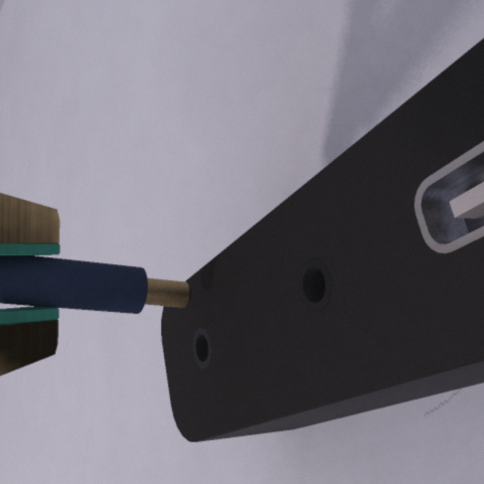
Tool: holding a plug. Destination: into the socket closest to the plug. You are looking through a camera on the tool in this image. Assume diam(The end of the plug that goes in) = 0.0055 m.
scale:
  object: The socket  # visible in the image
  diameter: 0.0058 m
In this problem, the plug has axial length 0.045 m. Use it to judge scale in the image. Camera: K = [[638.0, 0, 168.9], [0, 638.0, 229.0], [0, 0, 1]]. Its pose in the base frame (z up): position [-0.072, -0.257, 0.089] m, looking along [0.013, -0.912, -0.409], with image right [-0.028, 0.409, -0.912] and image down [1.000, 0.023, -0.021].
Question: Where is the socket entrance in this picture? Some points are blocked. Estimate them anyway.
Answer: [202, 348]
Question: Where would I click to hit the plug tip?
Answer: [187, 295]
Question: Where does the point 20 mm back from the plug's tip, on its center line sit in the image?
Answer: [97, 286]
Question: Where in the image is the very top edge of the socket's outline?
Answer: [201, 334]
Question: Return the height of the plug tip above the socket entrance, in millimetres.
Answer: 4
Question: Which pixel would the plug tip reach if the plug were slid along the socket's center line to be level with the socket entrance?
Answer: [203, 294]
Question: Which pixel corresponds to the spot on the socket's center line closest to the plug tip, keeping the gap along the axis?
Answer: [185, 349]
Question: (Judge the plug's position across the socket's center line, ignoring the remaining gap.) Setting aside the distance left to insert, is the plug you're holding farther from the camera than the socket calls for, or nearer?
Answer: Nearer
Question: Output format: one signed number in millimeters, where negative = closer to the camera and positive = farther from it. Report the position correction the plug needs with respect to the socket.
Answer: 2
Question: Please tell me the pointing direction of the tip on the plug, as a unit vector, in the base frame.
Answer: [0.10, 0.02, -0.99]
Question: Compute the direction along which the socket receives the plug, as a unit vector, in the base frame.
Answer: [0.00, 0.00, -1.00]
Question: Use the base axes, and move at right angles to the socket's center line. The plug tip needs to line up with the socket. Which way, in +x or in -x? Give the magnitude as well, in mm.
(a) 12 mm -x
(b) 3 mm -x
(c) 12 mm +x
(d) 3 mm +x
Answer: c
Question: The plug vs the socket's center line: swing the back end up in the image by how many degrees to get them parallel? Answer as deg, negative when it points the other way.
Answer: -6
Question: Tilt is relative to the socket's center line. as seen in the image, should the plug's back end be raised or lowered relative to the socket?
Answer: it should be lowered.
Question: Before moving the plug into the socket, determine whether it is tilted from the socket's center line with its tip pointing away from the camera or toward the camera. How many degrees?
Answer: 0 degrees
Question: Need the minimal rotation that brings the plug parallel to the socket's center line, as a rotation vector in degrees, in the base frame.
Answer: [-1, 6, 0]
